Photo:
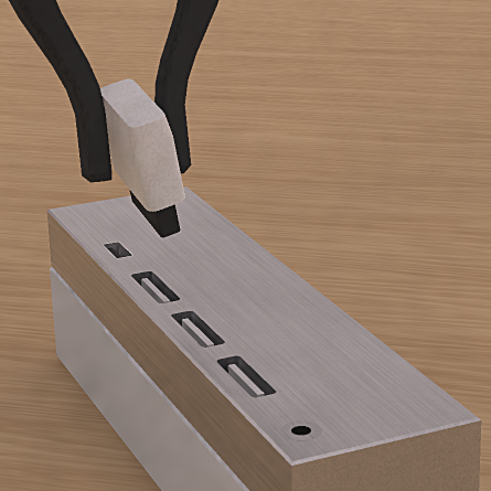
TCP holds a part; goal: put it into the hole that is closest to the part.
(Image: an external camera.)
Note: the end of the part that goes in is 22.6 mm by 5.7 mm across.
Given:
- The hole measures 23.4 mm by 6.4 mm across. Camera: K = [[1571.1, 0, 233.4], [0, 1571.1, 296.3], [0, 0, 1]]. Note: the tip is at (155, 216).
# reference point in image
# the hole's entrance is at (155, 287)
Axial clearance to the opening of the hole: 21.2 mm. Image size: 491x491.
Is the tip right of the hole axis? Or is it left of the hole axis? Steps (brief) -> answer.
Tip at (155, 216), hole at (155, 287)
Gap along the axis ≈ 21.2 mm
Pushed straight in, it lands at (159, 288)
Its miss has a component of 4.4 px right
Scale that way ≈ 3.64 px/mm
Offset = 4.4 / 3.64 = 1.2 mm
Final answer: Right
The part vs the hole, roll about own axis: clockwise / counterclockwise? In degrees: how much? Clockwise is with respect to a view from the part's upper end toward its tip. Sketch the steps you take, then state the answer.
Across its tip, its midline runs from (146, 219) to (165, 212)
Matched to the hole, that would run from (146, 219) to (165, 212)
So it's rolled about 0°
Final answer: 0 deg
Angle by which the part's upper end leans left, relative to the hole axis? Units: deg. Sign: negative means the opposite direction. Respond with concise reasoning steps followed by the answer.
Tip at (155, 216)
30 mm back along its center line: (135, 119)
If it were straight, that would be at (150, 108)
The difference has a component of 15.8 px left
At about 3.85 px/mm, that's 15.8 / 3.85 = 4.1 mm
Its upper end leans asin(4.1 / 30) = 8° that way, so its tip points right
Final answer: +8
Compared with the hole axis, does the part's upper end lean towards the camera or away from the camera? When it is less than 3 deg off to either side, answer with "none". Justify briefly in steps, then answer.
If it were straight, the part would be seen about 70° from end-on
It's seen about 58° from end-on
Its upper end leans 70 - 58 = 12° towards the camera, so its tip points away from the camera
Final answer: Towards
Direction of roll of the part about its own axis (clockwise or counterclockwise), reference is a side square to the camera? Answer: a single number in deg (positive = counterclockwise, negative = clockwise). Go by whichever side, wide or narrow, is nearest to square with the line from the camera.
+15
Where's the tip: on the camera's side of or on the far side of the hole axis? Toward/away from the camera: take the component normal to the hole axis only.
Camera's side
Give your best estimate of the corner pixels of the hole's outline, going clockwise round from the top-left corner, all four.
(129, 274), (151, 270), (181, 299), (159, 304)
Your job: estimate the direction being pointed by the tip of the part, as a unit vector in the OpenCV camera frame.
[0.15, 0.80, 0.59]
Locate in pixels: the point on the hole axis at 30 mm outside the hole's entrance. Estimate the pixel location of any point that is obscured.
(149, 183)
